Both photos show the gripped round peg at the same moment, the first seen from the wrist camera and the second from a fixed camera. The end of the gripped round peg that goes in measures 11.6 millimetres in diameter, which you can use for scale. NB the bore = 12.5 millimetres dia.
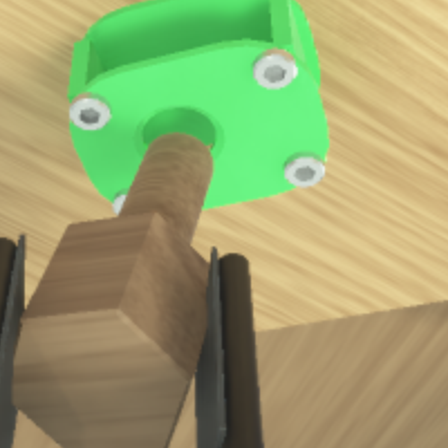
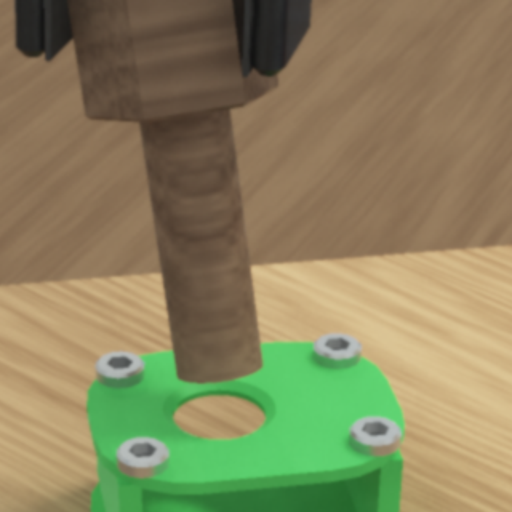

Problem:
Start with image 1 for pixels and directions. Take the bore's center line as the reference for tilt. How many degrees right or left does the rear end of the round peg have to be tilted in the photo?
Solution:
9.8° right.
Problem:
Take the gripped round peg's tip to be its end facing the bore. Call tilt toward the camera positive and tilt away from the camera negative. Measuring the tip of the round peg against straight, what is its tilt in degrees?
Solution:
-14.0°
